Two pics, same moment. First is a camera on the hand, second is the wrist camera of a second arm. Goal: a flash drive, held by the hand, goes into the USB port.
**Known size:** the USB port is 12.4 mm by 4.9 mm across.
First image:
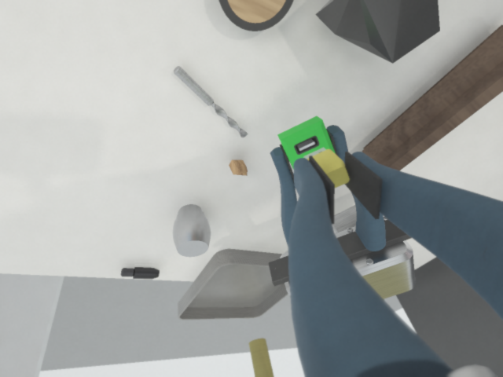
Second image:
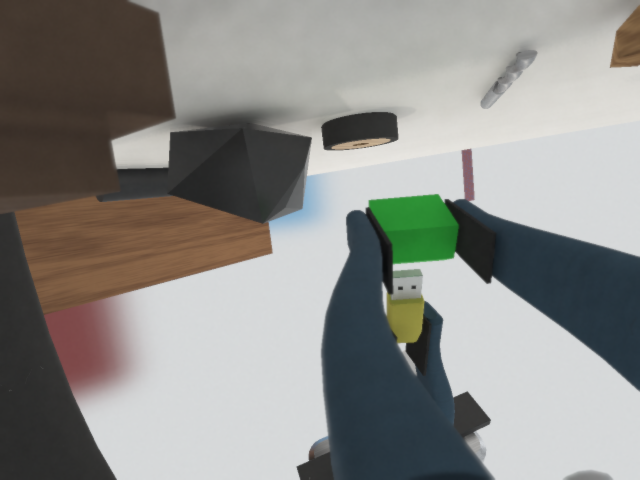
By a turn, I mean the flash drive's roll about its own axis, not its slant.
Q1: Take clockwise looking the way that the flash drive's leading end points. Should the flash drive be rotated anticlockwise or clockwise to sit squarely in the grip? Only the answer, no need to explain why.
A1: Clockwise
